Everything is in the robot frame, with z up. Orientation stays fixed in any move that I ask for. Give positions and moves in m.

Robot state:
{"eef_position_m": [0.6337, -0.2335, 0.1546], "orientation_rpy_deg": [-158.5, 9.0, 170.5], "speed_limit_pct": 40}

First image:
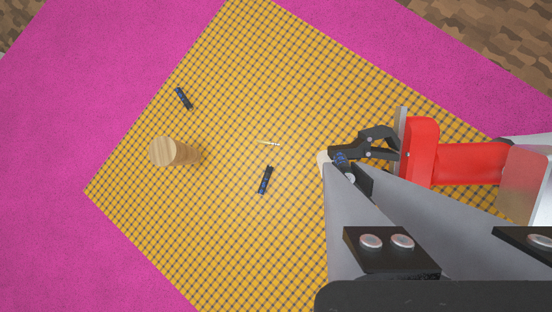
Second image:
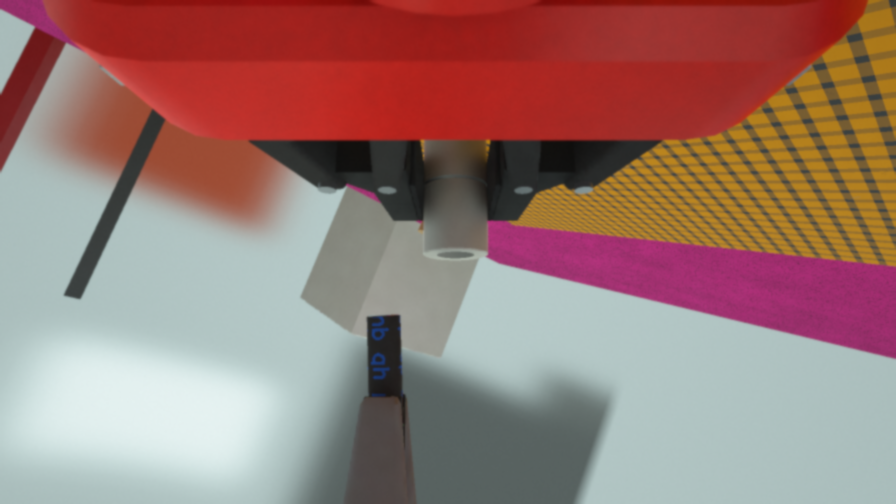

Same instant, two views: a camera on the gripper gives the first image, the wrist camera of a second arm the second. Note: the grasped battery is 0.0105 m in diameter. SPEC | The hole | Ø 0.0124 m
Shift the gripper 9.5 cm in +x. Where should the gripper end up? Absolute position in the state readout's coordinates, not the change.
[0.7287, -0.2335, 0.1546]
